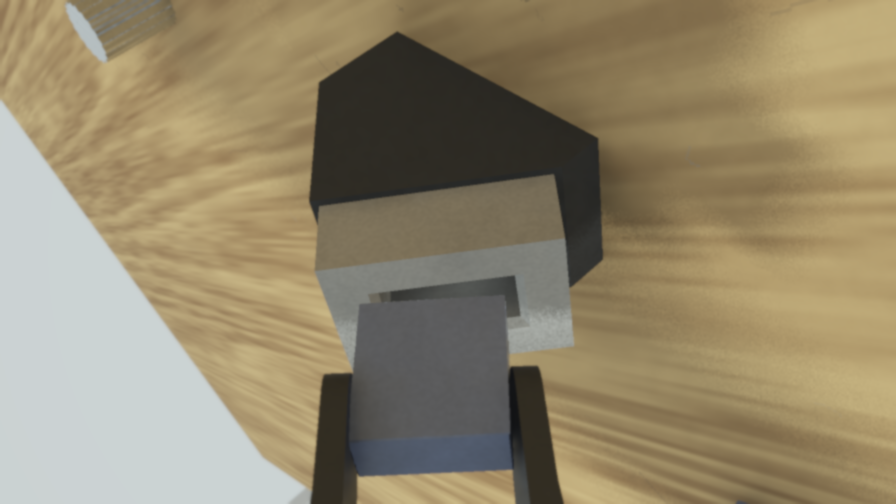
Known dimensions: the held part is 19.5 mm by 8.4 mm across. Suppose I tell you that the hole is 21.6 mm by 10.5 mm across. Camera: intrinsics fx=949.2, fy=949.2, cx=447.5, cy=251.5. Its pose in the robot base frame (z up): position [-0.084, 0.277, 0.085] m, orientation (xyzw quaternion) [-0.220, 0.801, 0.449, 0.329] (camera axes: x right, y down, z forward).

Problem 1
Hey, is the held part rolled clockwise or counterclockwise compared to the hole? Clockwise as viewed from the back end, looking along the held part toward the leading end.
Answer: Clockwise
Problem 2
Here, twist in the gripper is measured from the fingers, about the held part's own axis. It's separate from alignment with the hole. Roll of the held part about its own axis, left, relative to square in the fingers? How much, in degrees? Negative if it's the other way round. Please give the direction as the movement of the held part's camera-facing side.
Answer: +5.6
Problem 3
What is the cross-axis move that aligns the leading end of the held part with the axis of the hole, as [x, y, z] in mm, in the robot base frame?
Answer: [-5.1, 15.4, -0.4]
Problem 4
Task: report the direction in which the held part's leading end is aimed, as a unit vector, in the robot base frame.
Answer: [0.69, 0.22, -0.69]
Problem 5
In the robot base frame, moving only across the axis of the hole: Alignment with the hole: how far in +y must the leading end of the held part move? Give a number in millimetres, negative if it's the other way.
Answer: +15.4
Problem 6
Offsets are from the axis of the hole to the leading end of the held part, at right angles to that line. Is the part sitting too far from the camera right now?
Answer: No
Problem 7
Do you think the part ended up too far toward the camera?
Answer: Yes
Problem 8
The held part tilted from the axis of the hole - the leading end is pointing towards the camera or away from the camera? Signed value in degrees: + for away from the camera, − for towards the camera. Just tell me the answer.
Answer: +0.4
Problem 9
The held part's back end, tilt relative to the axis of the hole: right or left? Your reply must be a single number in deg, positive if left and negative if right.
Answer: +2.9
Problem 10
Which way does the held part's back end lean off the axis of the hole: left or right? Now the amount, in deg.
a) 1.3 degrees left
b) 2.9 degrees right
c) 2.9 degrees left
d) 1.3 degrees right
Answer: c
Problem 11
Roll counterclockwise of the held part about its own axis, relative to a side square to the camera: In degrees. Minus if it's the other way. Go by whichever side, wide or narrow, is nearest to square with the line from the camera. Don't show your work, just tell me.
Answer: +7.5
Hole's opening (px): [451, 310]
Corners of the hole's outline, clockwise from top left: [378, 298], [515, 280], [521, 322], [390, 338]
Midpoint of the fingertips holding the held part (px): [431, 382]
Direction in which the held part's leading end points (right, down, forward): [0.01, -0.73, 0.68]
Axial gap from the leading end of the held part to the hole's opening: 14.3 mm
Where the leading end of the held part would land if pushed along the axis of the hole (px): [432, 242]
